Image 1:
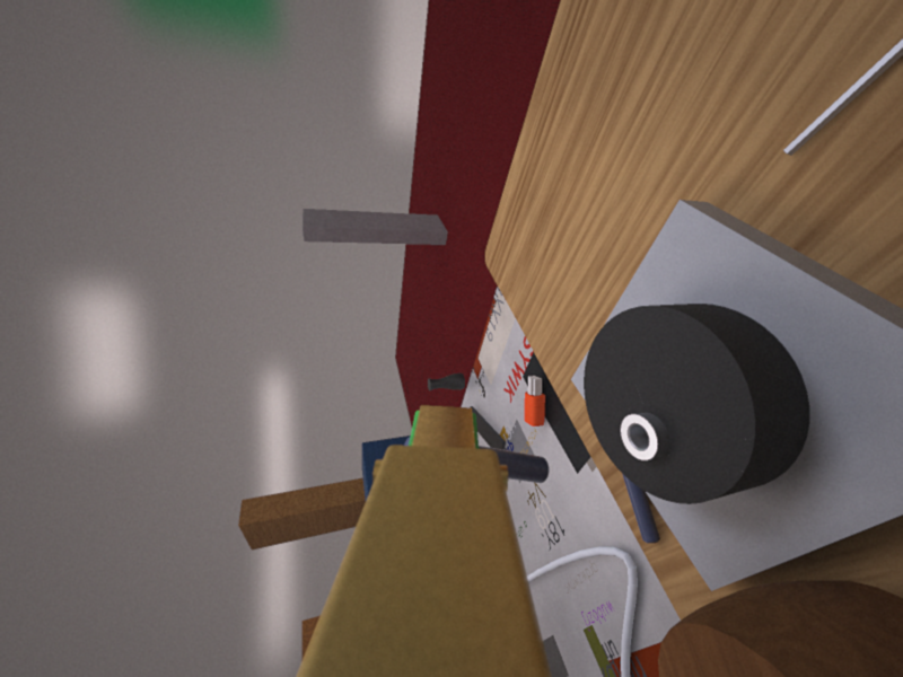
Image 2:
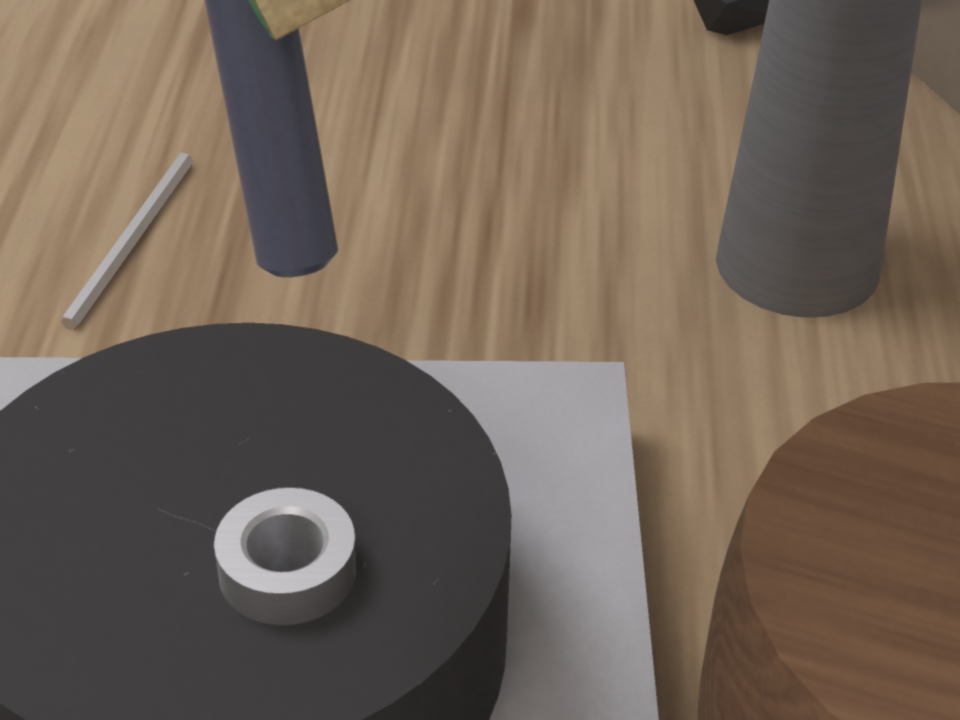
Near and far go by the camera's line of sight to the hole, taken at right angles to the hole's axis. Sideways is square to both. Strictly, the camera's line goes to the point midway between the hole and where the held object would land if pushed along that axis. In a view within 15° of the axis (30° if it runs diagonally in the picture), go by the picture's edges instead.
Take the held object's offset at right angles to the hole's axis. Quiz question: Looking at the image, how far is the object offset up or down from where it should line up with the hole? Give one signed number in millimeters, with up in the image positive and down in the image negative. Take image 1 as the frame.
-5.2 mm
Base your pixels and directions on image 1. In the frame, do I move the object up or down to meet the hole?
up
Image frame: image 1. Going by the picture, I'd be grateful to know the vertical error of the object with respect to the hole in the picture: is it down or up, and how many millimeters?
Down, 5.2 mm
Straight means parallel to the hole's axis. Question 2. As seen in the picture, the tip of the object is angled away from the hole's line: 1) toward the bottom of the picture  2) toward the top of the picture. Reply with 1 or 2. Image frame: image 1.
1
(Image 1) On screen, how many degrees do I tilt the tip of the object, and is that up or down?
15°, up
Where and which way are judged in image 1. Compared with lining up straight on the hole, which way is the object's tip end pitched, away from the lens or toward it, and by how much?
Away from the lens, 14°
